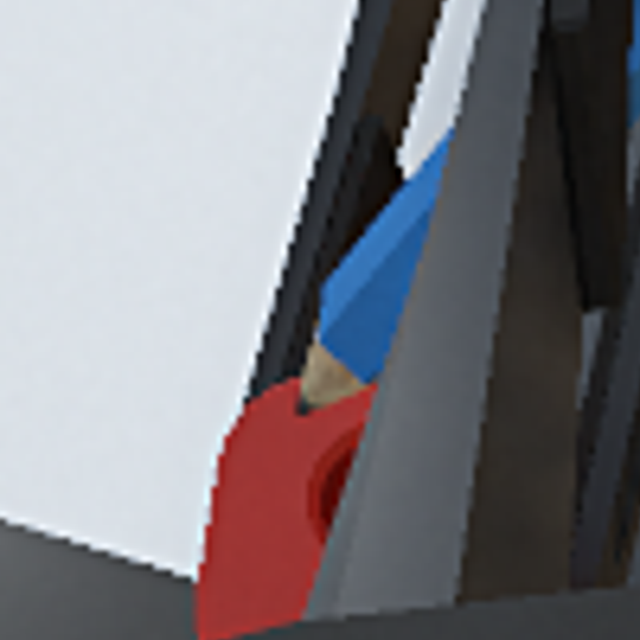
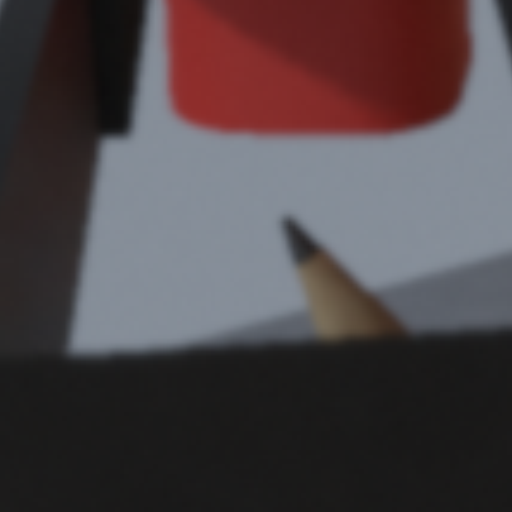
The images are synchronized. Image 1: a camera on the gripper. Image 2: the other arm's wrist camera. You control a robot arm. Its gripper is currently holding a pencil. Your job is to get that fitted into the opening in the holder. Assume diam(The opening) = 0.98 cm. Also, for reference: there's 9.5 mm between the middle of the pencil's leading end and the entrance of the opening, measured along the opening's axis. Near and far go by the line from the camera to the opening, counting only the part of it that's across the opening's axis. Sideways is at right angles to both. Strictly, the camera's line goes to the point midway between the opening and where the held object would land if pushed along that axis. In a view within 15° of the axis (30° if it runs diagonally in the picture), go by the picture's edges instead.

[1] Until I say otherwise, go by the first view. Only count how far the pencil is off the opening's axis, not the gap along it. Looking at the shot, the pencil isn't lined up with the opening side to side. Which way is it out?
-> Left

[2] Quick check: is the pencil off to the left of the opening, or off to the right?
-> It's off to the left.

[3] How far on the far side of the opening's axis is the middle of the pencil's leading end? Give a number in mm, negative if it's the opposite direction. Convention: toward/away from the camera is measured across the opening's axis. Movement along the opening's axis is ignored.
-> 3.9

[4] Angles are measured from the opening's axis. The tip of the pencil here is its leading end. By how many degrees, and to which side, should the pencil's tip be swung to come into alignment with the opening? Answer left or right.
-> 30 degrees, right

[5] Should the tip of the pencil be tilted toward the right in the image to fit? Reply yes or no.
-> yes
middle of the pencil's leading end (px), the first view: (300, 410)
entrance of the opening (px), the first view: (379, 490)
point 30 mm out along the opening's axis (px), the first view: (308, 300)
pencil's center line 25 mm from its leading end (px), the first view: (432, 254)
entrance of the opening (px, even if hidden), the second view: (340, 93)
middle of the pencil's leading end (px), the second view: (284, 218)
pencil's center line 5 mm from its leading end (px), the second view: (319, 273)
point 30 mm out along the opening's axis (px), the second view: (359, 463)
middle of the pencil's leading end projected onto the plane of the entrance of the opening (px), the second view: (278, 100)
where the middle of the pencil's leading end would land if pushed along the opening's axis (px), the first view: (323, 466)

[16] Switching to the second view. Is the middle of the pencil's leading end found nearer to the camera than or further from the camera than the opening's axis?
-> nearer

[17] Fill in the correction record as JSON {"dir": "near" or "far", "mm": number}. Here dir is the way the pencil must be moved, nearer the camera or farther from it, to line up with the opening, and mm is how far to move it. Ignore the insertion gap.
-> {"dir": "far", "mm": 1.1}
